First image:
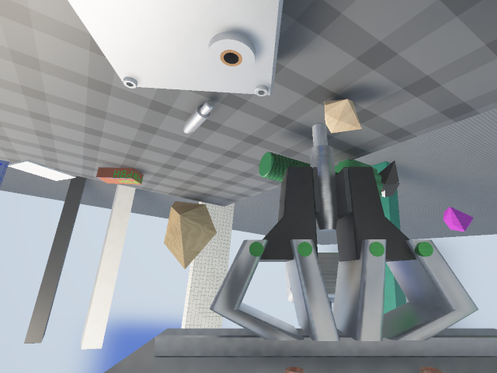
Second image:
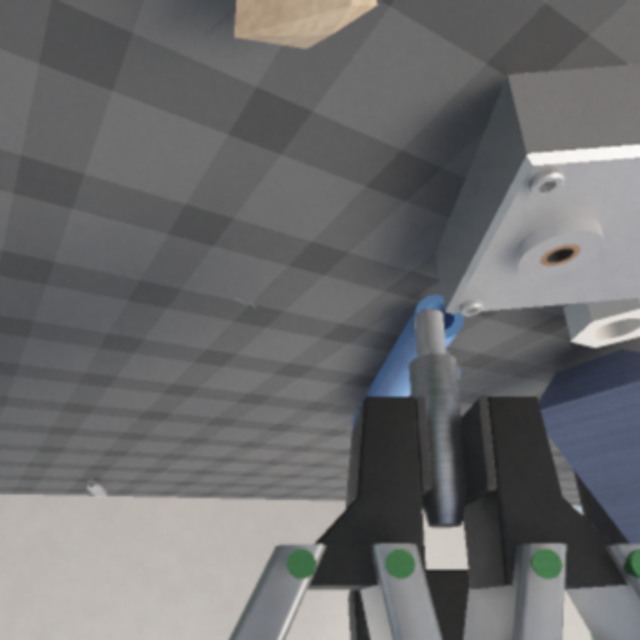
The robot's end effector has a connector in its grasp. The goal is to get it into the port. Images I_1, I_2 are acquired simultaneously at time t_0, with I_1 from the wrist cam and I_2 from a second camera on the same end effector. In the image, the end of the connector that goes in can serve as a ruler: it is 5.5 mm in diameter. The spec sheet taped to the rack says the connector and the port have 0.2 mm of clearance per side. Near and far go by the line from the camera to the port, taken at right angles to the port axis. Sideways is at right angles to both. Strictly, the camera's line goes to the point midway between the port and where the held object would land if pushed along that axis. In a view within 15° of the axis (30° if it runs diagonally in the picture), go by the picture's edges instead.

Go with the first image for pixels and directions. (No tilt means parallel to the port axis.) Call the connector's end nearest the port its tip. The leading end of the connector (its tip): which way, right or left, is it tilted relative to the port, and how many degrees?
Left, 5°
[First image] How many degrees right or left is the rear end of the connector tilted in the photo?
5° right.
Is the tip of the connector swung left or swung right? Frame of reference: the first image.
It's swung left.
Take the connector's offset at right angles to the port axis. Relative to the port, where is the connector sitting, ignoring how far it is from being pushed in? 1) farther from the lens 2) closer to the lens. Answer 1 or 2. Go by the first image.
1
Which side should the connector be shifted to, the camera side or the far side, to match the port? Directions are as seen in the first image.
The camera side, 15 mm.
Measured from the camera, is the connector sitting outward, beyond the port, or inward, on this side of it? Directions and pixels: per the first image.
Outward
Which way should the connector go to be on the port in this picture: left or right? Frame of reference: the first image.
left
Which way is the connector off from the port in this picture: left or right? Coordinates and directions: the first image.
right
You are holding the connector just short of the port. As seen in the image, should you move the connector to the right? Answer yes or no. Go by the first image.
No
